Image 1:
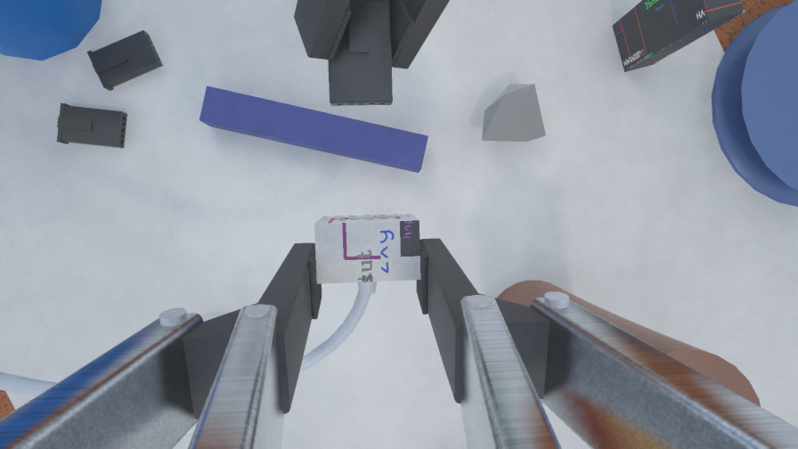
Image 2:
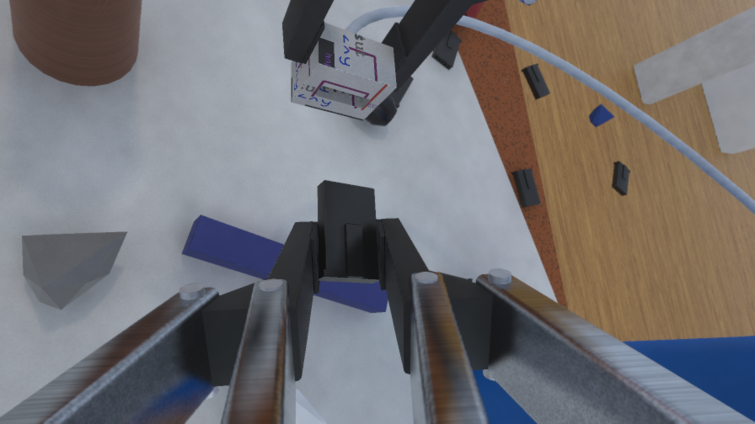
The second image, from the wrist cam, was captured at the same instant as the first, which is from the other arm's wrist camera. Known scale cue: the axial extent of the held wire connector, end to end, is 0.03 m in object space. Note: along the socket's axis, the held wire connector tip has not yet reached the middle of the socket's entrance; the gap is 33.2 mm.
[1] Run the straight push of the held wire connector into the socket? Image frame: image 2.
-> Yes. It's lined up and straight, so push it straight in.
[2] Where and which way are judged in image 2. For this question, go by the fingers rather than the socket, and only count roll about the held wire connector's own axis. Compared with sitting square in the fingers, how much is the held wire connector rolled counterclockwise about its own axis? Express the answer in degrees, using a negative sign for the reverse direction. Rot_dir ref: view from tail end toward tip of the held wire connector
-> -28
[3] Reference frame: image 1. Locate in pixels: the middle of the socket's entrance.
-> (365, 217)
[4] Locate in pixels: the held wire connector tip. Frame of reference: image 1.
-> (361, 104)
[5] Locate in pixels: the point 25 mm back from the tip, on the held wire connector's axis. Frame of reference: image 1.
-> (358, 14)
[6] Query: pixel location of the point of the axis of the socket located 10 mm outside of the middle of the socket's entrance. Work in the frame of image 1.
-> (363, 184)
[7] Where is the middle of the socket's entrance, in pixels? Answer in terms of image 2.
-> (343, 97)
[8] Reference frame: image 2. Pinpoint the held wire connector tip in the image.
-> (346, 187)
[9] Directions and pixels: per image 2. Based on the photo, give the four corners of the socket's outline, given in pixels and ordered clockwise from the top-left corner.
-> (322, 85), (371, 99), (362, 108), (314, 95)
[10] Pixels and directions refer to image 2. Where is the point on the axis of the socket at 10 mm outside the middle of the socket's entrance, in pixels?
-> (344, 123)
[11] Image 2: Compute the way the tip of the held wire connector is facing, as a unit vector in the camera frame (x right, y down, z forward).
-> [-0.06, -0.94, 0.33]
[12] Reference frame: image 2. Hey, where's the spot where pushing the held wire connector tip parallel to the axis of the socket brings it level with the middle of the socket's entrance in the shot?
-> (342, 97)
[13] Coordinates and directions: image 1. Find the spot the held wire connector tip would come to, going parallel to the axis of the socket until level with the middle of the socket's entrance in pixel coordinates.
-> (365, 217)
